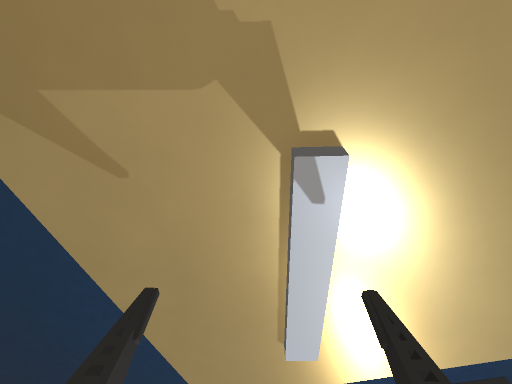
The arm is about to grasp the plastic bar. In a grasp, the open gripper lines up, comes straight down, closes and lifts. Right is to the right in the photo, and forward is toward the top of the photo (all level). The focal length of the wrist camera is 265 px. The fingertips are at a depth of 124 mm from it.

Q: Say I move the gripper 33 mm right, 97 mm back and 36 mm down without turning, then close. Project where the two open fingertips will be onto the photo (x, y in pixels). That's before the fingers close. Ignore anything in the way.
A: [240, 339] and [364, 341]

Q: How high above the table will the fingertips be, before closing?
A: 18 mm

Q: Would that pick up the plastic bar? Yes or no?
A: No
